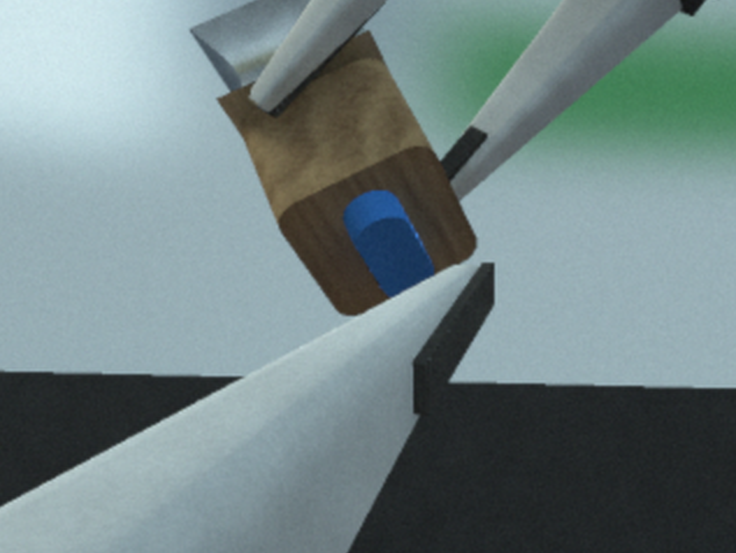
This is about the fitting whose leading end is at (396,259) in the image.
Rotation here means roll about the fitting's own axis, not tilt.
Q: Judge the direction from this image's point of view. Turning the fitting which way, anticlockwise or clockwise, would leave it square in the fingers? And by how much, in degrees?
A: 10 deg anticlockwise
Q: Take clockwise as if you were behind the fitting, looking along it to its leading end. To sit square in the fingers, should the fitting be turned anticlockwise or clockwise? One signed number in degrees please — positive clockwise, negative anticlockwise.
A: +10
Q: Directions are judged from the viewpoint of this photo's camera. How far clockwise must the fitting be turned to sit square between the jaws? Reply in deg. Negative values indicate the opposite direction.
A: -10
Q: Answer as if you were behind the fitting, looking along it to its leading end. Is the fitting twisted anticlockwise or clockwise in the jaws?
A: anticlockwise
